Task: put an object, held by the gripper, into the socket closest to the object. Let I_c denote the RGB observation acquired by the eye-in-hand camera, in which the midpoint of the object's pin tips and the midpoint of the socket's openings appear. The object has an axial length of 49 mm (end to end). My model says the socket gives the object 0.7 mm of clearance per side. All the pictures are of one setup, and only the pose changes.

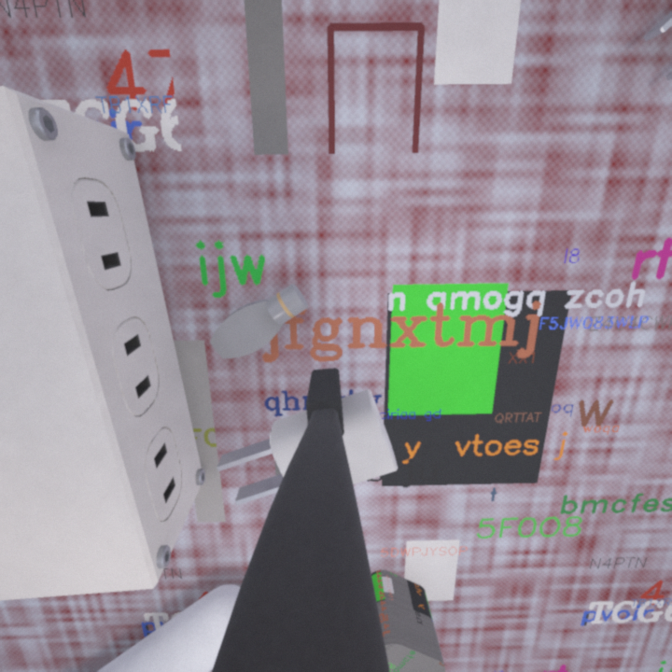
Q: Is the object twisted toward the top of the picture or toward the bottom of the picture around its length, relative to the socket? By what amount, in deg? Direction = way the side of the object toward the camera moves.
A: up, 1°

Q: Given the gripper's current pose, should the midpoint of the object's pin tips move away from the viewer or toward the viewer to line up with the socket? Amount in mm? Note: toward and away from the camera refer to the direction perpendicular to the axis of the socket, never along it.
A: away, 1.5 mm

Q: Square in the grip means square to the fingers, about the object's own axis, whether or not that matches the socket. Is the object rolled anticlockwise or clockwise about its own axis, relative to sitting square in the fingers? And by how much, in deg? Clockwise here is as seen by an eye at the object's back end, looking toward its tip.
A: anticlockwise, 7°

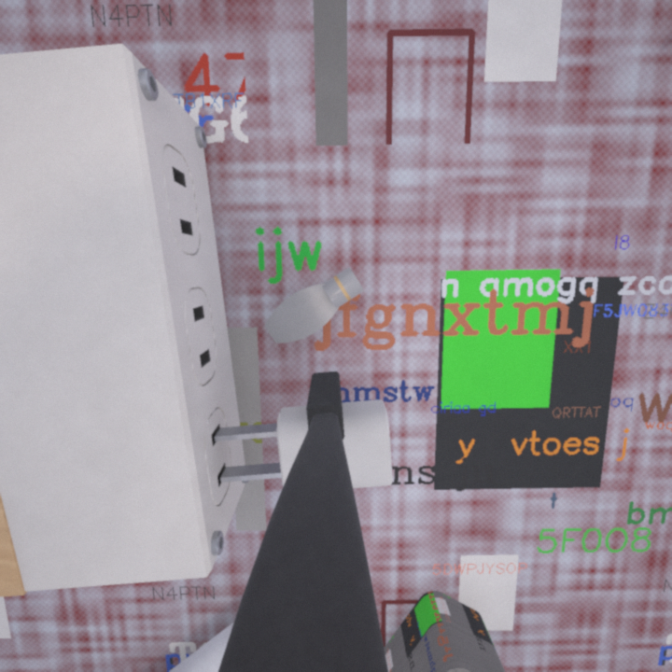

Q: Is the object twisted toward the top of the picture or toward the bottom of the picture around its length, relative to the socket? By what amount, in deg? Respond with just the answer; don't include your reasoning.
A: 0°

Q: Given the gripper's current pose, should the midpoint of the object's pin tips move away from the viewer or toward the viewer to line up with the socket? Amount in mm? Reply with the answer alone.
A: 0.0 mm

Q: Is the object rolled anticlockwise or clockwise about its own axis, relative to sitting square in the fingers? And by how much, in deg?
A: 0°
